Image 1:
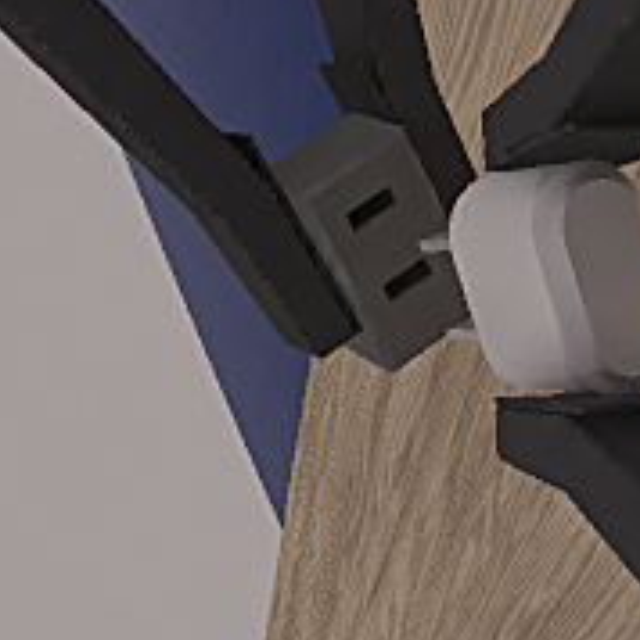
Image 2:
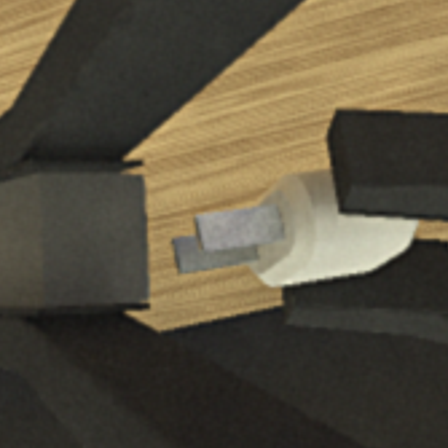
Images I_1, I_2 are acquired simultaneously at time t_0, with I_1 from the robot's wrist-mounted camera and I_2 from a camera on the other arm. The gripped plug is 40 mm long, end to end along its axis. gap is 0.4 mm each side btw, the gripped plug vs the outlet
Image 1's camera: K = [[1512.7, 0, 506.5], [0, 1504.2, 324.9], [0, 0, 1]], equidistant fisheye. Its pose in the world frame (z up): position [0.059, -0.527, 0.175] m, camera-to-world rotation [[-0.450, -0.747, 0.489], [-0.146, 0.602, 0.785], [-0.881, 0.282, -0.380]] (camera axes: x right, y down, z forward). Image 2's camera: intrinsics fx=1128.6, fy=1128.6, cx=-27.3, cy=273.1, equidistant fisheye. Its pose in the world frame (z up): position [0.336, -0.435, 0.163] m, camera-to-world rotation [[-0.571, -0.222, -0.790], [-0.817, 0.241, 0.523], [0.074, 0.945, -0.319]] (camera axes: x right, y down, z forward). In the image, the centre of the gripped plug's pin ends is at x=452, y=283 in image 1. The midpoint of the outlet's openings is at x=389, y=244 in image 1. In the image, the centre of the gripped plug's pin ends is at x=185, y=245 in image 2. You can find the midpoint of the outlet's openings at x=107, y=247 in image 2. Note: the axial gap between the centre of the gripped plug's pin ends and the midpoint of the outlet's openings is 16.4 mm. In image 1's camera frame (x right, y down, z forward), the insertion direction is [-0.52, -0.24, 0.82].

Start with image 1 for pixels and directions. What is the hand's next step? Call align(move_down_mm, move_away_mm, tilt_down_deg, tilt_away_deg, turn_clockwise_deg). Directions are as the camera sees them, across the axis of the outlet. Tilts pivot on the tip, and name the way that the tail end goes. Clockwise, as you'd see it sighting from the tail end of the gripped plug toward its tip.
align(-1.4, -2.1, 12, 6, -15)
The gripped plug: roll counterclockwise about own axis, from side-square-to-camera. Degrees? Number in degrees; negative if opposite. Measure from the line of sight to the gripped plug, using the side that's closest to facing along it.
18
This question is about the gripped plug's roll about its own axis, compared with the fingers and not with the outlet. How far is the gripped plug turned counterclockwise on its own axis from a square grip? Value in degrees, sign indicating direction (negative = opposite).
18
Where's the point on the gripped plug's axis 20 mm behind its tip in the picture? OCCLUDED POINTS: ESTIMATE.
x=528, y=281
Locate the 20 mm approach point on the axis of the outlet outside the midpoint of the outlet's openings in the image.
x=457, y=274
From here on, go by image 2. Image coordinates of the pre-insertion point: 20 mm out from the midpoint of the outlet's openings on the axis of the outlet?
x=210, y=245
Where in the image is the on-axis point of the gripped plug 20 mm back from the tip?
x=290, y=230
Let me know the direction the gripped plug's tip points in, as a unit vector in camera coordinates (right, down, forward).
[-0.98, 0.14, -0.17]
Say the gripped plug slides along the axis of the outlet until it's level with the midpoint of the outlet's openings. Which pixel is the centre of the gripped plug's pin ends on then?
x=99, y=247
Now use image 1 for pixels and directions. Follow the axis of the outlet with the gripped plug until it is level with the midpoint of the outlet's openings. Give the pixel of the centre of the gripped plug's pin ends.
x=397, y=258
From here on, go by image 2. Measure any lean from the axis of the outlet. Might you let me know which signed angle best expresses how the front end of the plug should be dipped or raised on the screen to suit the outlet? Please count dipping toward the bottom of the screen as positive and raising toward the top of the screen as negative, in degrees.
-7°
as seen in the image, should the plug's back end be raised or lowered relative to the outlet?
it should be lowered.
